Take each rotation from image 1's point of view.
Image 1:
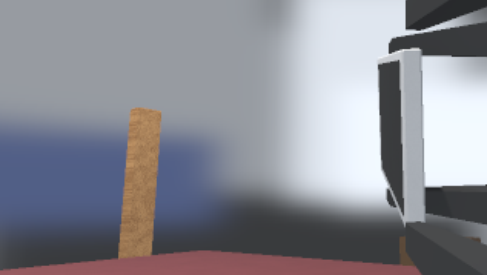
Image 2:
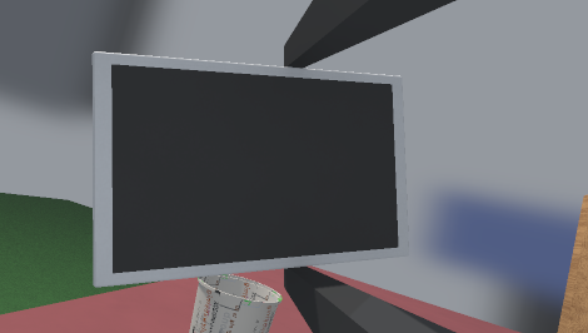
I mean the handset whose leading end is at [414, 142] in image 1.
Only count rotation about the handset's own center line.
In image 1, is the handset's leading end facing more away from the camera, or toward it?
toward
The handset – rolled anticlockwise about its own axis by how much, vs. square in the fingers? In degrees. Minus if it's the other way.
+3
